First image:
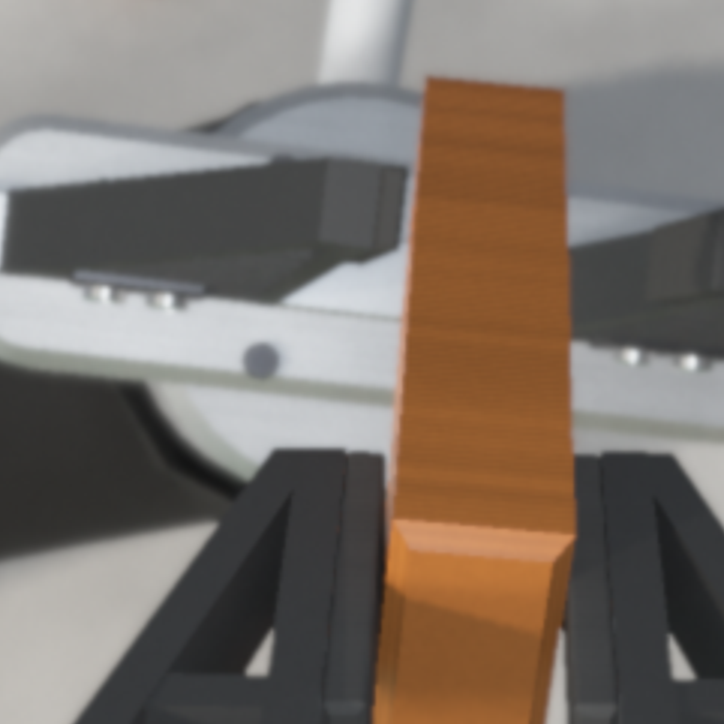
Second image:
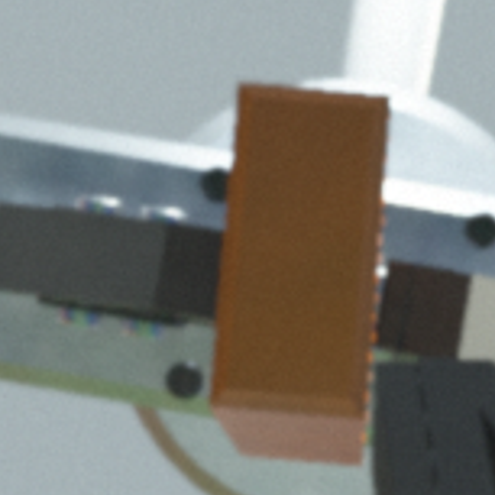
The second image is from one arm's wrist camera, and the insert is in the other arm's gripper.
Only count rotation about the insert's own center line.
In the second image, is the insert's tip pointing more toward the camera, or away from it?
Toward
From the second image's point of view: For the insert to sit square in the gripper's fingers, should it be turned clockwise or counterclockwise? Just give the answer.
Clockwise
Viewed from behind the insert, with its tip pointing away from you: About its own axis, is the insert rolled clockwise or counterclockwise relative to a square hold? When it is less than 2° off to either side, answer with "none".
Clockwise
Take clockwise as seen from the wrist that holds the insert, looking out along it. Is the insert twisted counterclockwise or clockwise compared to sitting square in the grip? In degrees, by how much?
Clockwise, 5°
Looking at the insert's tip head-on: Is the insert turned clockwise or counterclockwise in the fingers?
Counterclockwise
